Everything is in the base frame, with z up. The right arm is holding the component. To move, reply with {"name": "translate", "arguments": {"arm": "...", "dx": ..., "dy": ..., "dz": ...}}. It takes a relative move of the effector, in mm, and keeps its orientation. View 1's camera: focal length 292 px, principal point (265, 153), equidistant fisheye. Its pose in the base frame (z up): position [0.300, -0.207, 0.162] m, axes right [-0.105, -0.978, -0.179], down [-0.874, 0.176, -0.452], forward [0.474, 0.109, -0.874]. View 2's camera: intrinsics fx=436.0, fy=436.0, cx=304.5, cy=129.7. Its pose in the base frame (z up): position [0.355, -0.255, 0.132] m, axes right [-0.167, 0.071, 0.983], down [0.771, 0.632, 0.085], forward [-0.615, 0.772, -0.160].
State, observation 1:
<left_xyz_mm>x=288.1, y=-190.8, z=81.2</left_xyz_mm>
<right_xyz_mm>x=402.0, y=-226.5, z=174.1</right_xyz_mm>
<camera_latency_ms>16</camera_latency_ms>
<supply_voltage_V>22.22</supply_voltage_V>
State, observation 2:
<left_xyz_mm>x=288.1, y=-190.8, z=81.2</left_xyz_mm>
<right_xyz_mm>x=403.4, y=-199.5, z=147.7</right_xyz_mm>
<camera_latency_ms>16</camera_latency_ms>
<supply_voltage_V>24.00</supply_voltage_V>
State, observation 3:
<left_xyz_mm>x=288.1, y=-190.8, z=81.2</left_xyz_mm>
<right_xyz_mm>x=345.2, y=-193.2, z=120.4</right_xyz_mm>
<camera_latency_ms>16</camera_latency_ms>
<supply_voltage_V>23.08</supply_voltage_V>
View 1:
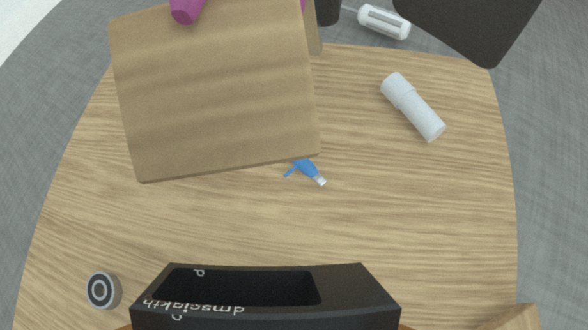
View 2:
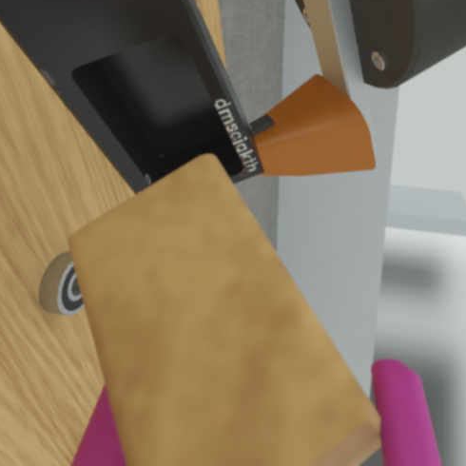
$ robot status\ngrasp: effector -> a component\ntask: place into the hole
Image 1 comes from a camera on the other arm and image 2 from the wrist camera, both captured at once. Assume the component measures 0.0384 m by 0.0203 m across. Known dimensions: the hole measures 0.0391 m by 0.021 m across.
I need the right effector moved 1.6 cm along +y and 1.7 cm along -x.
{"name": "translate", "arguments": {"arm": "right", "dx": -17.0, "dy": 16.0, "dz": 0.0}}
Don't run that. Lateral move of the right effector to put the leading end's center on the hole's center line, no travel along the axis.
{"name": "translate", "arguments": {"arm": "right", "dx": 0.9, "dy": -0.9, "dz": -2.1}}
